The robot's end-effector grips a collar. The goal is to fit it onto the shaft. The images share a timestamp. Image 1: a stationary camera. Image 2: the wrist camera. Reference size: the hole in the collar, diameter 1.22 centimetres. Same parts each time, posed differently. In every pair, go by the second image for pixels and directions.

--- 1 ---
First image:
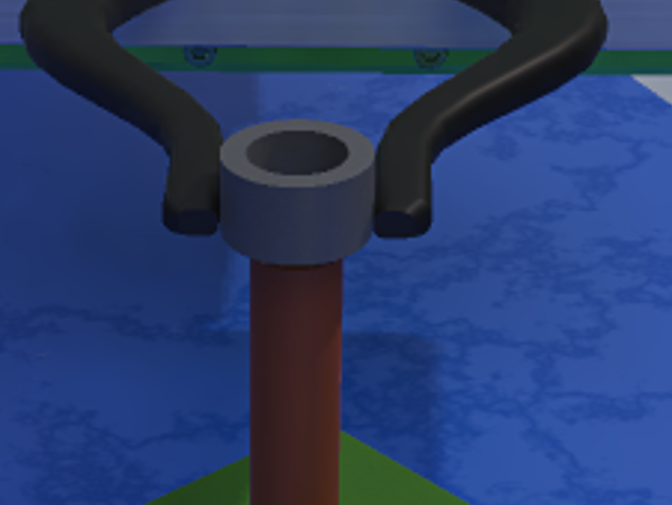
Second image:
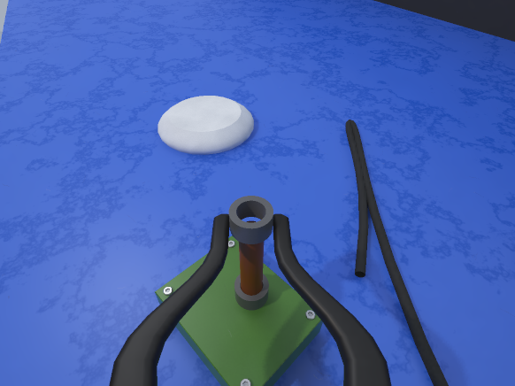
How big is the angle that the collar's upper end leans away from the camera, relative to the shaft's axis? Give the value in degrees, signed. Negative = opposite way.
0
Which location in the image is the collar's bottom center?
(251, 227)
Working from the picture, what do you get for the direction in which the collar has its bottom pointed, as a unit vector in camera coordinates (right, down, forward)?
[0.00, 0.74, 0.67]

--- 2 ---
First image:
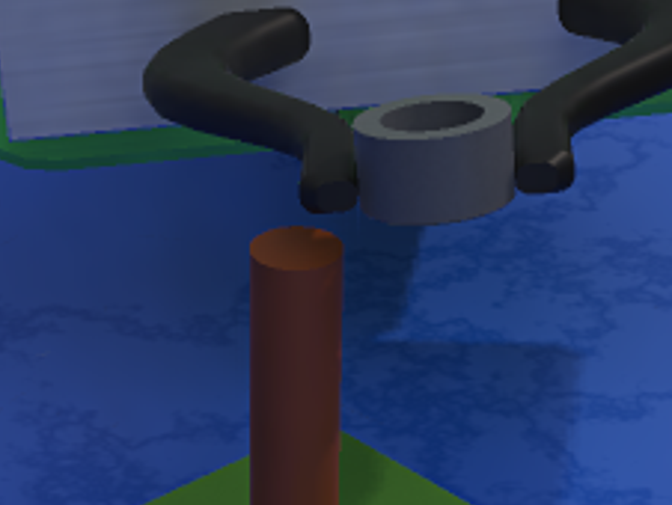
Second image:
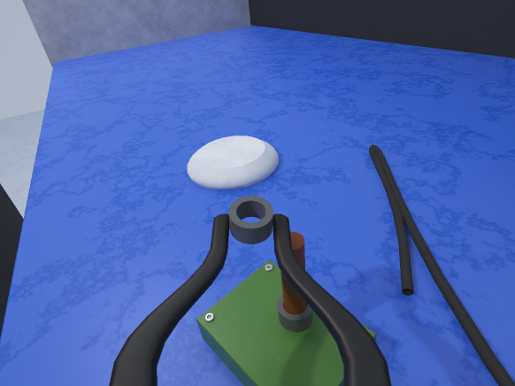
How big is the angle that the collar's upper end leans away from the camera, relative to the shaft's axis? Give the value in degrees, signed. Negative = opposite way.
-9
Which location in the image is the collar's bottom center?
(251, 227)
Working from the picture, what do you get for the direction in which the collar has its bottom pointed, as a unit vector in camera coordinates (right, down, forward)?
[0.00, 0.74, 0.67]

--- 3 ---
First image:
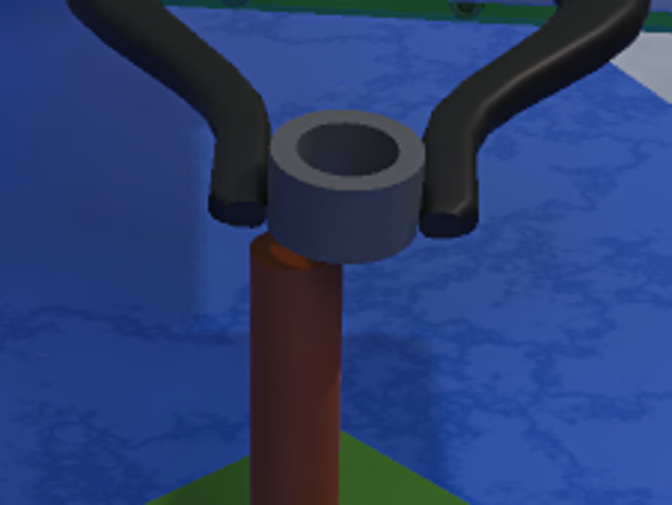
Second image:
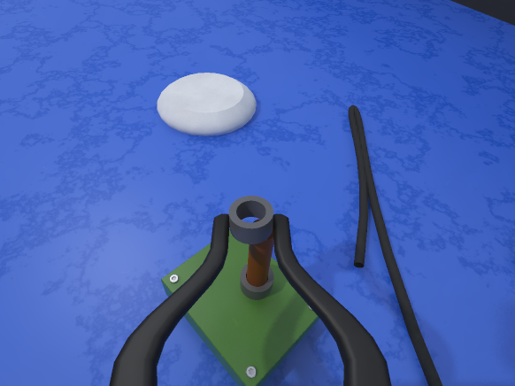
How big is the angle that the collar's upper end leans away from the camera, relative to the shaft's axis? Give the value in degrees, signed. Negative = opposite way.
5
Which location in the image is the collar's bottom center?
(251, 227)
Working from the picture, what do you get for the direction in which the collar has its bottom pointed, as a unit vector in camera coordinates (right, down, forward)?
[0.00, 0.74, 0.67]

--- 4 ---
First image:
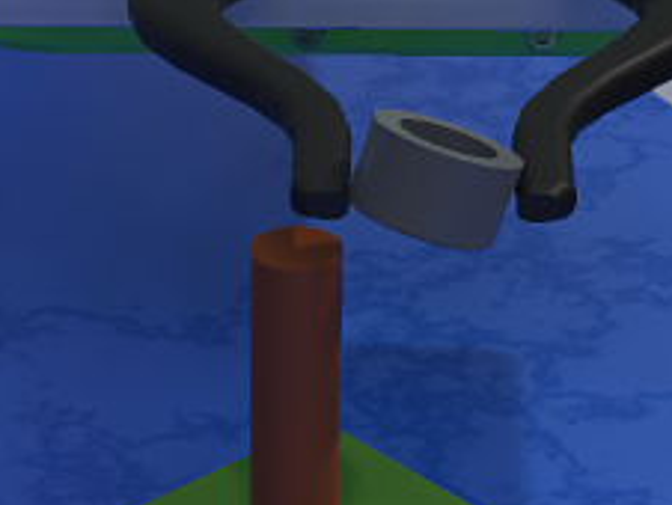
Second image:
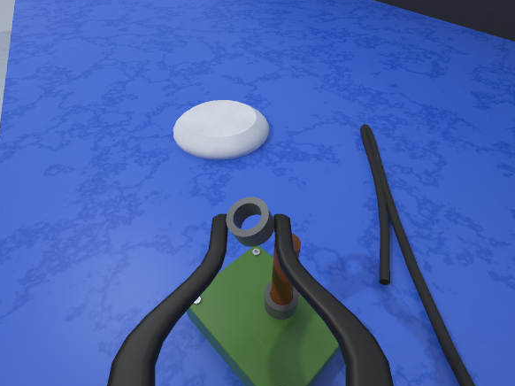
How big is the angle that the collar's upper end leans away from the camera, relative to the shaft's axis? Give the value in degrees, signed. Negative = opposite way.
-14
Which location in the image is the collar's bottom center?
(254, 227)
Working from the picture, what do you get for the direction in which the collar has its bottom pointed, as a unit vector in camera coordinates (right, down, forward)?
[0.30, 0.55, 0.78]
